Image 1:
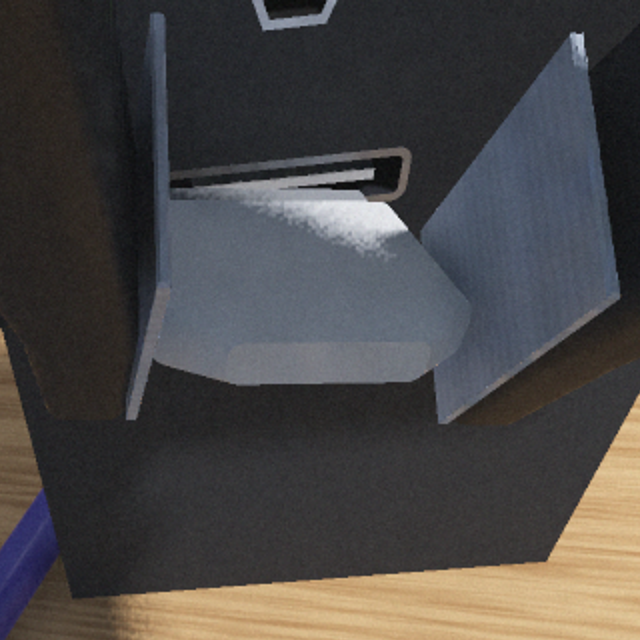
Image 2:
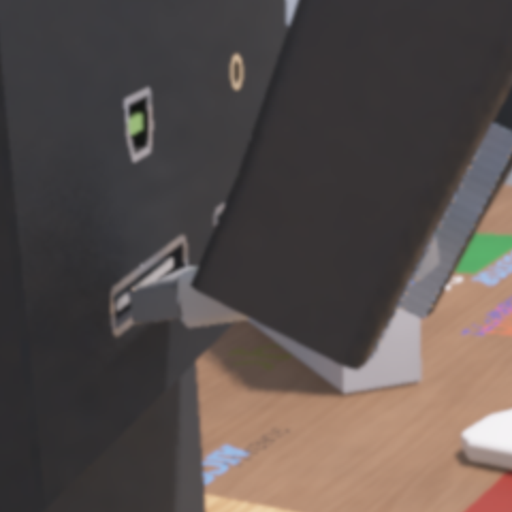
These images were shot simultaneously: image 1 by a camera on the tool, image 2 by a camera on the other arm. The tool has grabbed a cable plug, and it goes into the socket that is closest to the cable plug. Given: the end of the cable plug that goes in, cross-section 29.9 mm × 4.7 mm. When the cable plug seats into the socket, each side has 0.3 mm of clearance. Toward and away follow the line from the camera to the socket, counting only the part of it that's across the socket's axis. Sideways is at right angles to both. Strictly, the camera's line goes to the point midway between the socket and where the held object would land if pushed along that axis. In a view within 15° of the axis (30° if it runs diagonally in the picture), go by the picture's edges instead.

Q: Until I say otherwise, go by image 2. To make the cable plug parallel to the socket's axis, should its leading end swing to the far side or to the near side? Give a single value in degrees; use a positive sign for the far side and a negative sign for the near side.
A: 2
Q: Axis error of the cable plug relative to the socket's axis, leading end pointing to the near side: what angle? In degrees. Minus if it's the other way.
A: 2
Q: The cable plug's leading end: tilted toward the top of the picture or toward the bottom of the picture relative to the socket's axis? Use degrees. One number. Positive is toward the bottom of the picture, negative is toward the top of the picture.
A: 10
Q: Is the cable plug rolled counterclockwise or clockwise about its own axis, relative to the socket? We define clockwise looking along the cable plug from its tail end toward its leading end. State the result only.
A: clockwise
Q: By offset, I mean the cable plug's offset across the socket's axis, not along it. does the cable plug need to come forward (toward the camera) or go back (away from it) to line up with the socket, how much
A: back, 5.2 mm
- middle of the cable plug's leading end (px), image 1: (245, 206)
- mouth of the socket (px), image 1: (283, 186)
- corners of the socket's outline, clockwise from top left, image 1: (167, 180), (403, 154), (396, 192), (169, 216)
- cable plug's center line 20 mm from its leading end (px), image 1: (283, 277)
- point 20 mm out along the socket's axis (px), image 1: (309, 278)
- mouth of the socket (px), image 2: (151, 283)
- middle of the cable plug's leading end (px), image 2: (161, 294)
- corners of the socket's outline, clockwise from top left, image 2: (112, 295), (183, 240), (185, 272), (115, 330)
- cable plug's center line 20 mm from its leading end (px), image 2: (296, 274)
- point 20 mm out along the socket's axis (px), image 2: (281, 286)
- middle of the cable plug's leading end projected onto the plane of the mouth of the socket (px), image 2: (138, 294)
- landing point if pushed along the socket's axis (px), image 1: (242, 191)
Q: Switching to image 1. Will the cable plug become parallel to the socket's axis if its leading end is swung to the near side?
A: yes
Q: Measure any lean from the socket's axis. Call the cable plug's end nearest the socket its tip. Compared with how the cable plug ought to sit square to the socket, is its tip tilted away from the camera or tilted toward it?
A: Away from the camera
